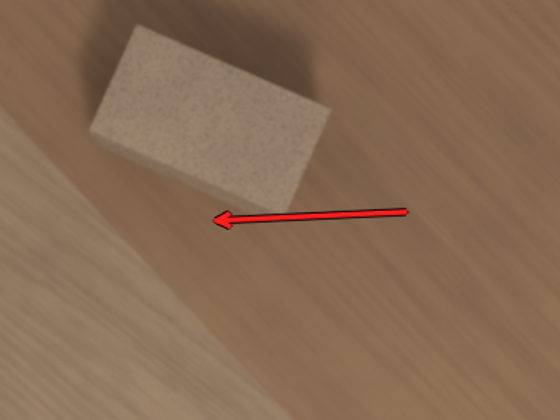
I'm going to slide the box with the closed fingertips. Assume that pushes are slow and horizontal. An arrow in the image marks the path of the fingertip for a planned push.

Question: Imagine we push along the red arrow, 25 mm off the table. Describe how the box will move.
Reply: It slides, and turns clockwise by about 35° (seen from above).
